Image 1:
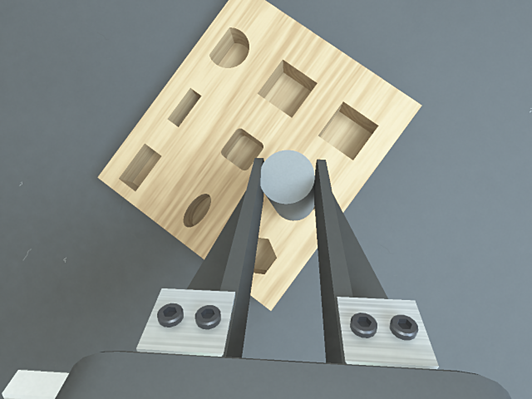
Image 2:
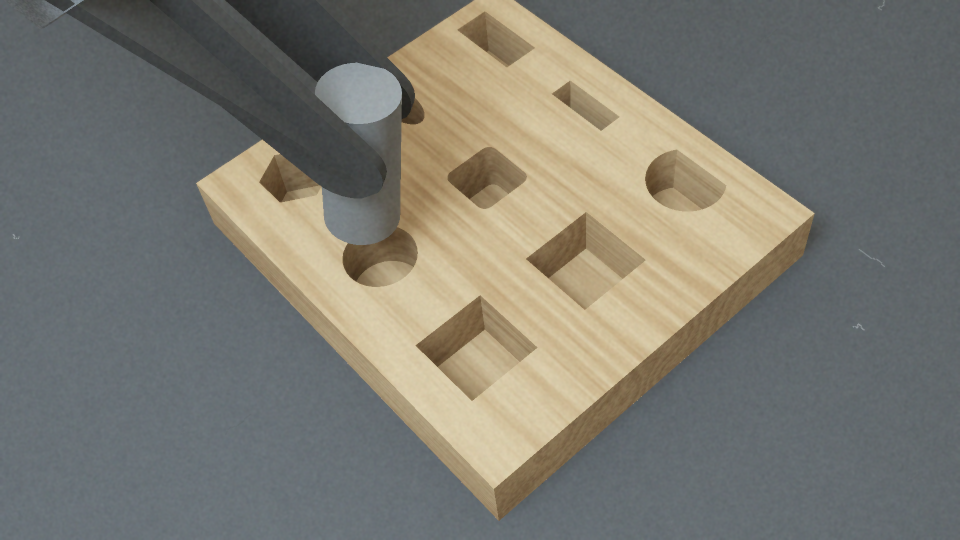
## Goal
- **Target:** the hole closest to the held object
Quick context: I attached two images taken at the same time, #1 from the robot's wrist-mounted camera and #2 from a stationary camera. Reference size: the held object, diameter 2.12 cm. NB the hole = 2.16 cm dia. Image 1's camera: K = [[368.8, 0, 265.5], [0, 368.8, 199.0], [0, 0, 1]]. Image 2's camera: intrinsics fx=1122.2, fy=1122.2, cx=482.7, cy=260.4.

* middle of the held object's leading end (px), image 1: (294, 200)
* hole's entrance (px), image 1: (302, 192)
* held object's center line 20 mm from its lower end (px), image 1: (291, 191)
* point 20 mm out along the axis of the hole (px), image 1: (303, 189)
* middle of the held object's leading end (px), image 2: (362, 214)
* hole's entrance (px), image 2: (380, 255)
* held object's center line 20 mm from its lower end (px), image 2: (360, 166)
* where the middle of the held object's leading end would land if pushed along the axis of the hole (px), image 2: (368, 240)
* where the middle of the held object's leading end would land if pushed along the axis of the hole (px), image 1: (294, 201)
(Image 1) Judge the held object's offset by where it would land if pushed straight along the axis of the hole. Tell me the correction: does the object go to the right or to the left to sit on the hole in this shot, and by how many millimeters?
To the right, 4.5 millimeters
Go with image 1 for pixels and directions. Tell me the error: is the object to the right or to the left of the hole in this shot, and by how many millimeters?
To the left, 4.5 millimeters
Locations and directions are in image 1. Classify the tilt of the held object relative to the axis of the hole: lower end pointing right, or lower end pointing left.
right
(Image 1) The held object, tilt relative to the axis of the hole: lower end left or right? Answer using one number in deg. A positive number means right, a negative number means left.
4
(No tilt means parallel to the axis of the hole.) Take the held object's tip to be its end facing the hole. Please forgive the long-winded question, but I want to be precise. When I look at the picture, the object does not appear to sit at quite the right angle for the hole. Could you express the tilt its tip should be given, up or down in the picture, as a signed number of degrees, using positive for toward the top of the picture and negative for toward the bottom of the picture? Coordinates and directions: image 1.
+7°
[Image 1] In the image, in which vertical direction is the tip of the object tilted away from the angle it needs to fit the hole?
Down
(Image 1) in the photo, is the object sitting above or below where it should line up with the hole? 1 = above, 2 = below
2
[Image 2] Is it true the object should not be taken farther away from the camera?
Yes
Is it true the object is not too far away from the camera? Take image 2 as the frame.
No
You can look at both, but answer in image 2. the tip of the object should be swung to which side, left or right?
right
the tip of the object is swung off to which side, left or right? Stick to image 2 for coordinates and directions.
left
